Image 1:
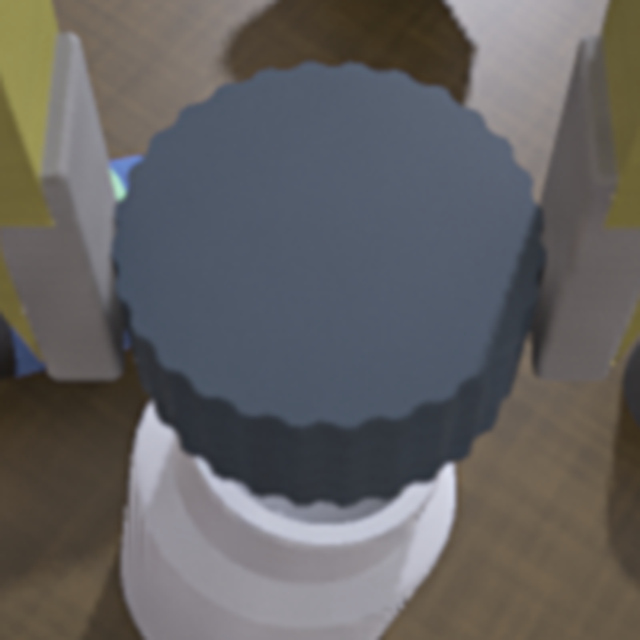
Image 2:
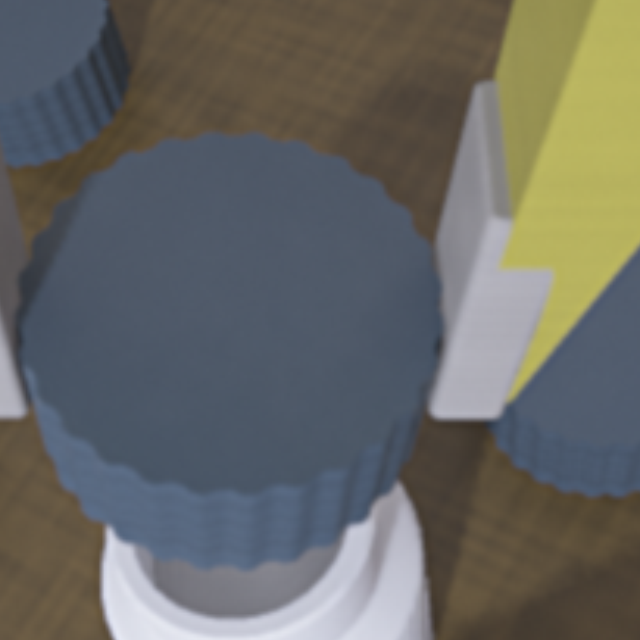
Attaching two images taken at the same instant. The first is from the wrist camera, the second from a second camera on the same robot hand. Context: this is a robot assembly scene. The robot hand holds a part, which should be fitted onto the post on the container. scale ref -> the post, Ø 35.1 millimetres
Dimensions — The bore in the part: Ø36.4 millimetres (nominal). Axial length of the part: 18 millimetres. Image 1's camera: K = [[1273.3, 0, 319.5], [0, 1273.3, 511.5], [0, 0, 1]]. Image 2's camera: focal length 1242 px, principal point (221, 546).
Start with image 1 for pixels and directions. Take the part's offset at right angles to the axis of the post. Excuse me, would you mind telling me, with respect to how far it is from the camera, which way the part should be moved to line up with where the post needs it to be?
Farther from the camera

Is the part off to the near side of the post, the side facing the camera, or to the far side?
near

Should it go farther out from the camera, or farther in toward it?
Farther out from the camera, 3.5 mm.

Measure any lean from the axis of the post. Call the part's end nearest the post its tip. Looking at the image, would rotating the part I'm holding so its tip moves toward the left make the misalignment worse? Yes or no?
No

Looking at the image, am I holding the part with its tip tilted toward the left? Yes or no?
No

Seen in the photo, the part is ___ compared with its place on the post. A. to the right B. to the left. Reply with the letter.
B

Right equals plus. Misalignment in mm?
-2.7 mm

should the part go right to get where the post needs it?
yes
